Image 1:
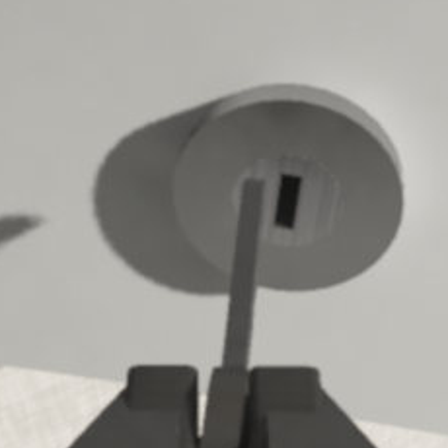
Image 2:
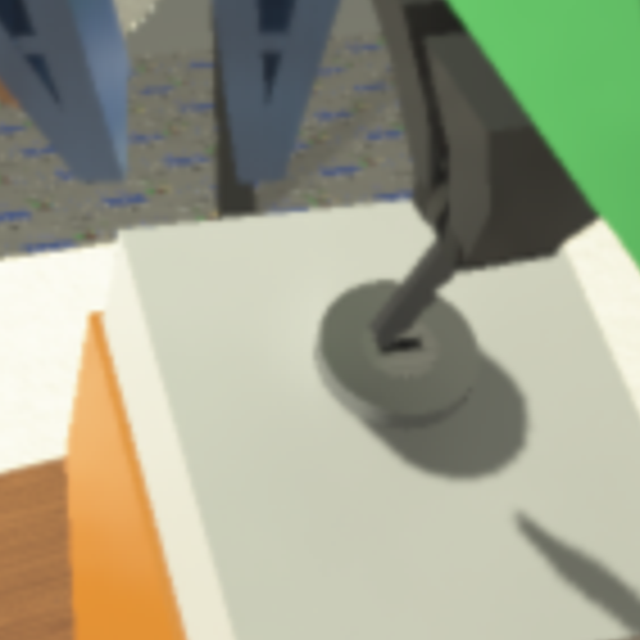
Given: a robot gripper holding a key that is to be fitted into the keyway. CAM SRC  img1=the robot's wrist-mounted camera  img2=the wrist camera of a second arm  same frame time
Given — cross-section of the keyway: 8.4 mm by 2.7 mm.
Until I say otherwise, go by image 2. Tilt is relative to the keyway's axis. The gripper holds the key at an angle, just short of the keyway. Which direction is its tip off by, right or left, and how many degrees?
Left, 14 degrees
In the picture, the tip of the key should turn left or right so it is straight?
right
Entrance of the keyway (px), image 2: [400, 345]
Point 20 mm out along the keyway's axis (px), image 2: [426, 278]
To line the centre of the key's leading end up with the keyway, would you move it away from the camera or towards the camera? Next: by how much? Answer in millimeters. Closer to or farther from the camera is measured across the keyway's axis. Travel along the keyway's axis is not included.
7.1 mm away
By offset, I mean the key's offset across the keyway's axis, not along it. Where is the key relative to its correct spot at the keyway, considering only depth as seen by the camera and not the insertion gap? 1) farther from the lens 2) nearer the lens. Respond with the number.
2
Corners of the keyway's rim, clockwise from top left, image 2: [376, 342], [419, 336], [424, 348], [380, 354]
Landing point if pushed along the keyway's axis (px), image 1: [262, 152]
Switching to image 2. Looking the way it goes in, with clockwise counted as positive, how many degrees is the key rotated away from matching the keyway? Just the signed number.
-5
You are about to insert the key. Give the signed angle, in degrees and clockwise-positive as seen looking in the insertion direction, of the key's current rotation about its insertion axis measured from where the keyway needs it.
-5°
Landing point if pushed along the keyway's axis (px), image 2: [371, 368]
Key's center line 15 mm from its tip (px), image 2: [424, 286]
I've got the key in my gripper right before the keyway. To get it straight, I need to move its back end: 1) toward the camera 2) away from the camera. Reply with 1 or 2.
1
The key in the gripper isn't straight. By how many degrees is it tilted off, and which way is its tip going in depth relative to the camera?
14°, tip toward the camera
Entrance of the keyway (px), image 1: [287, 202]
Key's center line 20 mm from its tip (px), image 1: [239, 329]
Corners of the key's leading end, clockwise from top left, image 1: [245, 178], [265, 179], [265, 192], [245, 191]
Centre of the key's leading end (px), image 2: [381, 342]
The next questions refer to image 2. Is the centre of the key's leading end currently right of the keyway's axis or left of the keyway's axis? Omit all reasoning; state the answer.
Left
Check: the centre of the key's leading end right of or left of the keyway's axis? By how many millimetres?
3.3 mm left
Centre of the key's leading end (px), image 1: [255, 185]
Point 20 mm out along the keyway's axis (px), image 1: [272, 297]
